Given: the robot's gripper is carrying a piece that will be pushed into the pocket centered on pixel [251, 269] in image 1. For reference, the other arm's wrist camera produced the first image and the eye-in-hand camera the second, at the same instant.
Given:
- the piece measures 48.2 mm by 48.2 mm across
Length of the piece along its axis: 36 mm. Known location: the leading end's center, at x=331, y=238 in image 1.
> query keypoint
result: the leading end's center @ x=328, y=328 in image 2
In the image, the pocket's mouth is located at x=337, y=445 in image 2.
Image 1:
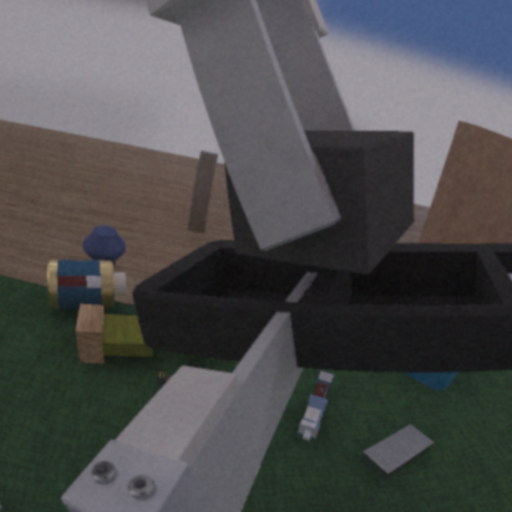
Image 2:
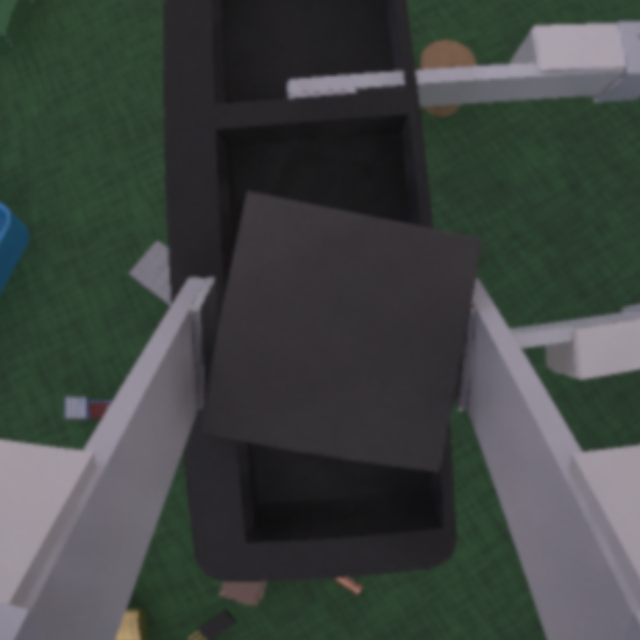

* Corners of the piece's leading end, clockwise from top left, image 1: x=239, y=254, x=307, y=214, x=412, y=224, x=367, y=274
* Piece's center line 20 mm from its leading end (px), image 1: x=327, y=183
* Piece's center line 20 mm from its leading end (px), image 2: x=336, y=332
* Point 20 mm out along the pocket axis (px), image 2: x=338, y=462
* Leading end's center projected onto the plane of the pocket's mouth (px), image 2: x=328, y=326
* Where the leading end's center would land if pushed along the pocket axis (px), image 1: x=332, y=272
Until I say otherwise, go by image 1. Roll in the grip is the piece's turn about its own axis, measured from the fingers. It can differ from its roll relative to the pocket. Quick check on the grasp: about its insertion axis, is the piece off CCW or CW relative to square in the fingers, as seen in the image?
CW
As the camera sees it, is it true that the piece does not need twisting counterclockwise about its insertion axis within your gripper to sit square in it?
No
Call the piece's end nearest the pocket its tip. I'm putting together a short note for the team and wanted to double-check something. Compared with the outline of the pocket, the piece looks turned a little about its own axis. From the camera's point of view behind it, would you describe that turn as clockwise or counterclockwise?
Clockwise
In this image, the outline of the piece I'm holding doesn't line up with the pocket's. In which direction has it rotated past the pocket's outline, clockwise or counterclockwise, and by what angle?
Clockwise, 15°.
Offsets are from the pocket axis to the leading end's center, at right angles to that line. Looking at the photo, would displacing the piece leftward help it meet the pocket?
Yes
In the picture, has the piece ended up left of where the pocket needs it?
No
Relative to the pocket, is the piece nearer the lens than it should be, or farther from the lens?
Nearer
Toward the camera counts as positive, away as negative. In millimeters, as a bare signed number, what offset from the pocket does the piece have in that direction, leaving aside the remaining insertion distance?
10.5
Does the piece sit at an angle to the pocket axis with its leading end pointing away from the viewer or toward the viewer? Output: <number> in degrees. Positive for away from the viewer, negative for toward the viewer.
+5
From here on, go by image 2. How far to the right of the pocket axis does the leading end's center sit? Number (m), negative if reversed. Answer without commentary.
-0.0024
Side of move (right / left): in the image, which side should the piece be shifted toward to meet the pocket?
Right
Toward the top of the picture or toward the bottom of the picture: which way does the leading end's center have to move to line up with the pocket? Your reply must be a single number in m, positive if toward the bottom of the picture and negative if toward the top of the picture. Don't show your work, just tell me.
+0.0324
